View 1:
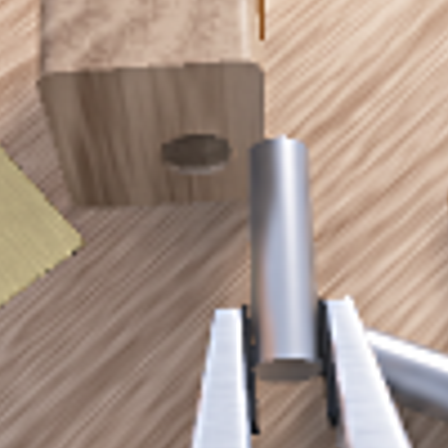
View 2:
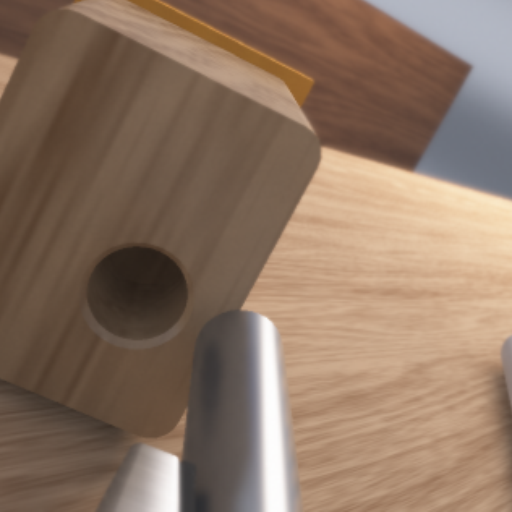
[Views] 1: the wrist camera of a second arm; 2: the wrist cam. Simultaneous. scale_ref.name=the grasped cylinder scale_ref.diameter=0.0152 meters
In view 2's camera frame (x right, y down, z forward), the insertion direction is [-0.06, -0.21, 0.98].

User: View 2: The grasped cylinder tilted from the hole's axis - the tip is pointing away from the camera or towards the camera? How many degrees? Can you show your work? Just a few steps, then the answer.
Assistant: Tip at (239, 351)
30 mm back along its center line: (239, 460)
If it were straight, that would be at (247, 464)
The difference has a component of 3.7 px towards the camera
At about 6.74 px/mm, that's 3.7 / 6.74 = 0.5 mm
Its back end leans asin(0.5 / 30) = 1° that way, so its tip points away from the camera
Final answer: away, 1°

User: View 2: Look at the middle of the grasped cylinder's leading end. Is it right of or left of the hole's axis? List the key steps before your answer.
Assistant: Tip at (239, 351), hole at (136, 296)
Gap along the axis ≈ 0.5 mm
Pushed straight in, it lands at (239, 350)
Its miss has a component of 105.0 px right
Scale that way ≈ 5.96 px/mm
Offset = 105.0 / 5.96 = 17.6 mm
Final answer: right

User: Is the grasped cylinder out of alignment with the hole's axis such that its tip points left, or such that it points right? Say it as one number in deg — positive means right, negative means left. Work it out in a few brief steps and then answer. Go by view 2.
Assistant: Tip at (239, 351)
30 mm back along its center line: (239, 460)
If it were straight, that would be at (247, 464)
The difference has a component of 8.3 px left
At about 7.57 px/mm, that's 8.3 / 7.57 = 1.1 mm
Its back end leans asin(1.1 / 30) = 2° that way, so its tip points right
Final answer: 2

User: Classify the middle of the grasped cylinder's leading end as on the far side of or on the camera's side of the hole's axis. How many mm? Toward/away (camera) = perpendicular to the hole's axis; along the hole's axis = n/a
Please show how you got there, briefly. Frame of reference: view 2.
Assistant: View 2: tip at (239, 351), hole at (136, 296)
View 1: tip at (278, 154), hole at (197, 155)
Let g be the gap along the axis, d the offset away from view 2's camera, and s the offset to the right in view 2
s ≈ 17.6 mm
In view 2 it looks 5.8 mm out along the axis: 0.43 g + 0.89 d - 0.14 s = 5.8
In view 1 it looks 0.7 mm out along the axis: 0.85 g + 0.47 d - 0.22 s = 0.7
Solving: g = 0.3 mm, d = 9.1 mm
Final answer: far side, 9.1 mm
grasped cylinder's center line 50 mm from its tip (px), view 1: (286, 344)
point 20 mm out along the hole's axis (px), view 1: (200, 227)
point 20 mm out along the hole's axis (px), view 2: (123, 357)
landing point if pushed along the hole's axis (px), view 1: (278, 152)
